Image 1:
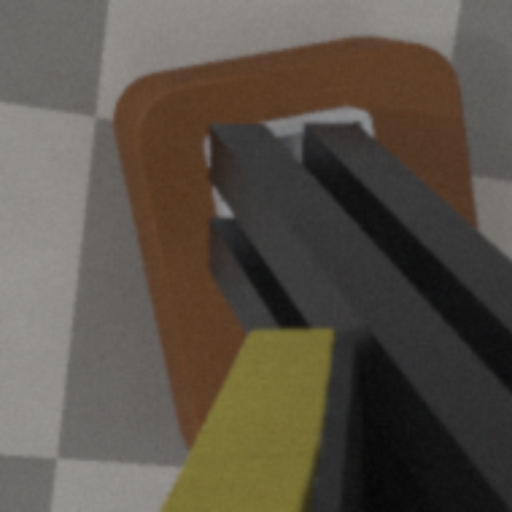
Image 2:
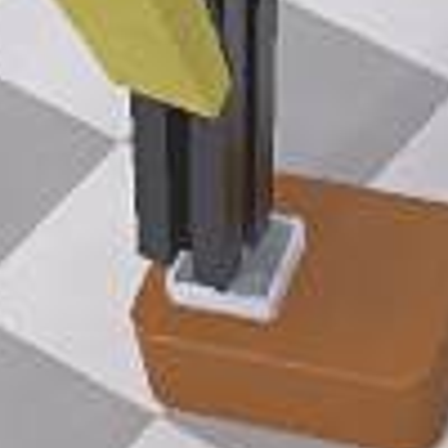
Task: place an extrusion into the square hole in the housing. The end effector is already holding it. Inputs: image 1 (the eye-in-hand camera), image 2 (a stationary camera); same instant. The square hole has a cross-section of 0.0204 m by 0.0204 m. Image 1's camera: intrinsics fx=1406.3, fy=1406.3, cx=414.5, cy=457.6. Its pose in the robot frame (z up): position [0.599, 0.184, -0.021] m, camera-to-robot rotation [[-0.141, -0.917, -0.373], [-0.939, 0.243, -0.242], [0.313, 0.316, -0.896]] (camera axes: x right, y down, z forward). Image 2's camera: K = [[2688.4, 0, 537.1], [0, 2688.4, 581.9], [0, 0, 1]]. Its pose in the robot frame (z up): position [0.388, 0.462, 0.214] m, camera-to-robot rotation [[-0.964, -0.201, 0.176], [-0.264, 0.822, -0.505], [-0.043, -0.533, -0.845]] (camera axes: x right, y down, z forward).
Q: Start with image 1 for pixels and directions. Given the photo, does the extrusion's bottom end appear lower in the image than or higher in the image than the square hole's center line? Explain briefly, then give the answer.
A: Tip at [281, 196], square hole at [304, 205]
Gap along the axis ≈ 8.5 mm
Pushed straight in, it lands at [268, 187]
Its miss has a component of 19.7 px up in the image
Scale that way ≈ 7.08 px/mm
Offset = 19.7 / 7.08 = 2.8 mm
=> higher

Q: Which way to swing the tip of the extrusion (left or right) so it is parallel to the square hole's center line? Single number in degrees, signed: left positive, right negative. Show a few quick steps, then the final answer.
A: Tip at [281, 196]
50 mm back along its center line: [396, 337]
If it were straight, that would be at [391, 268]
The difference has a component of 6.1 px right
At about 9.12 px/mm, that's 6.1 / 9.12 = 0.7 mm
Its tail end leans asin(0.7 / 50) = 1° that way, so its tip points left
=> -1

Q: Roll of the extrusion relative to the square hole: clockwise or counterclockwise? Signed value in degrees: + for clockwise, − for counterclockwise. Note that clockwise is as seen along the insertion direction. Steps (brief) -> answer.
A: Across its tip, its midline runs from [208, 198] to [352, 194]
Matched to the square hole, that would run from [209, 211] to [352, 182]
So it's rolled about 10° clockwise
=> 10

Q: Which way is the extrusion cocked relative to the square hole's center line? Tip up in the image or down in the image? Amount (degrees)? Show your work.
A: Tip at [281, 196]
50 mm back along its center line: [396, 337]
If it were straight, that would be at [391, 268]
The difference has a component of 70.5 px down in the image
At about 9.34 px/mm, that's 70.5 / 9.34 = 7.5 mm
Its tail end leans asin(7.5 / 50) = 9° that way, so its tip points up in the image
=> 9 deg up
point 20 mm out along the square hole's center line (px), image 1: [341, 229]
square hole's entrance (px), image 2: [234, 251]
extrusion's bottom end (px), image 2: [205, 239]
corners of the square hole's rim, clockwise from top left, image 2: [204, 206], [296, 223], [265, 298], [172, 280]
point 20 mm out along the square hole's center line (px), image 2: [220, 188]
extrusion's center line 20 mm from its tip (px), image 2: [204, 178]
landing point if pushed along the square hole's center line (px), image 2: [211, 266]

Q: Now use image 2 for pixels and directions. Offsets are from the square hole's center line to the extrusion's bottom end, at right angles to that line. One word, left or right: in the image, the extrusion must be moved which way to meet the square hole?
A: right
